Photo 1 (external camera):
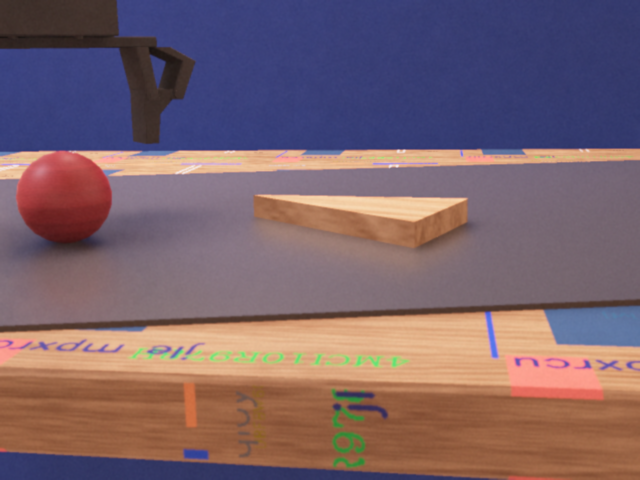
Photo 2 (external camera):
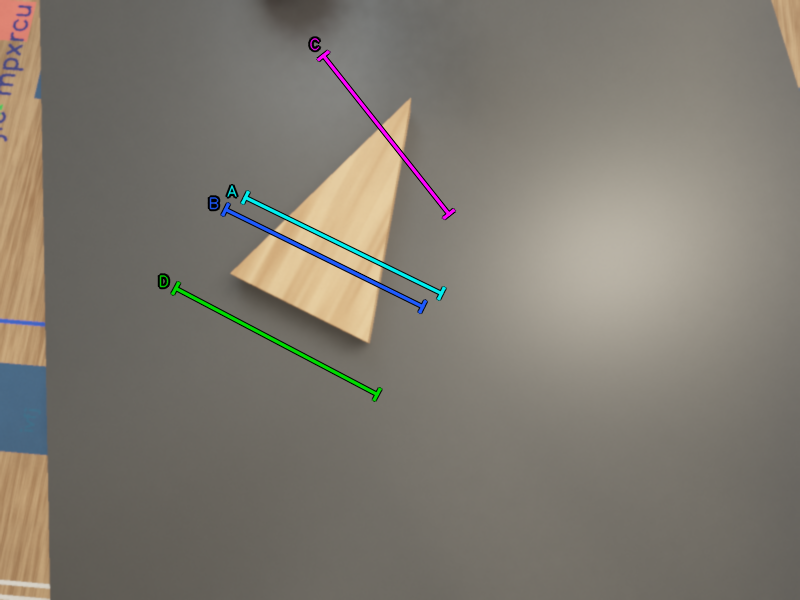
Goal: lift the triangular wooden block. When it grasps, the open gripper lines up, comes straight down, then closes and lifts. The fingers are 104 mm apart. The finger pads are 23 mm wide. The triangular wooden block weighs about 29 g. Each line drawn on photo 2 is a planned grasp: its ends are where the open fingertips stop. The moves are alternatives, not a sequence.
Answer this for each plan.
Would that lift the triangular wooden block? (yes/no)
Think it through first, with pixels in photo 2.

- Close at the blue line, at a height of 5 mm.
Open fingertips: (225, 209) and (422, 306)
Way in: clear.
The fingers overlap it by 7 mm from their tips.
Width at the pads: 59 mm
Once gripped, the pads press on it about 15° from head-on.
Weight: about 29 g
Center of mass: (339, 237), 12 mm horizontally from the middle of where it's gripped
The pads can hold that.
Answer: yes

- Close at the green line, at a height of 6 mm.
Open fingertips: (175, 288) and (377, 394)
Way in: clear.
Between the pads: nothing. They close 6 mm to the side of it.
Answer: no
